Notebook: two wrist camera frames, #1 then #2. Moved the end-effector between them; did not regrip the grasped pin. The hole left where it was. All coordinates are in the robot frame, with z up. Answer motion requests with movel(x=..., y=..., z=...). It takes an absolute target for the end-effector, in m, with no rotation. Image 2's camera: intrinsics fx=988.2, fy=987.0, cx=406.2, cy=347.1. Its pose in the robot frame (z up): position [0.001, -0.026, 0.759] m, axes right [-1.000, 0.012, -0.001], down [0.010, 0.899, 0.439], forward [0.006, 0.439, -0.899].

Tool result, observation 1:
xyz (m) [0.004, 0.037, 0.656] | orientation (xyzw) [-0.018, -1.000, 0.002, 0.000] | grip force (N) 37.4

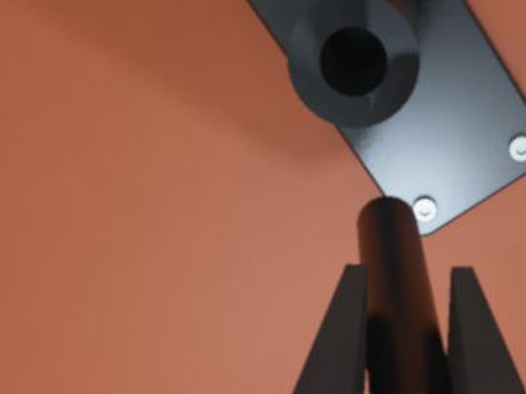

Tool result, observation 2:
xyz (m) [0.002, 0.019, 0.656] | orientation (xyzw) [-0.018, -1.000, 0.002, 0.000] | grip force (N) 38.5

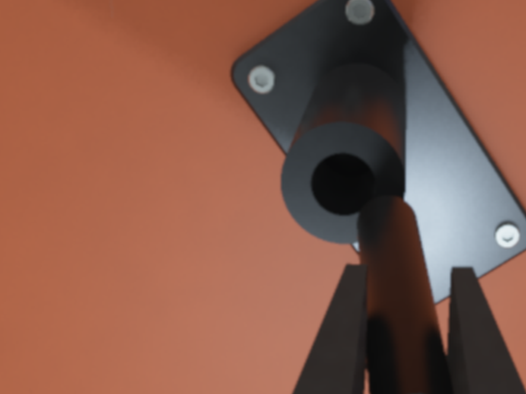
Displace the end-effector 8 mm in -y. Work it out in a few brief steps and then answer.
Now at [0.002, 0.019, 0.656]
Move by [0.000, -0.008, 0.000]
x: 0.002 + 0.000 = 0.002
y: 0.019 - 0.008 = 0.011
z: 0.656 + 0.000 = 0.656
Final answer: movel(x=0.002, y=0.011, z=0.656)
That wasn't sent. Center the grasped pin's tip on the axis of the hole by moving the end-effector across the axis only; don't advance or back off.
movel(x=0.008, y=0.015, z=0.656)
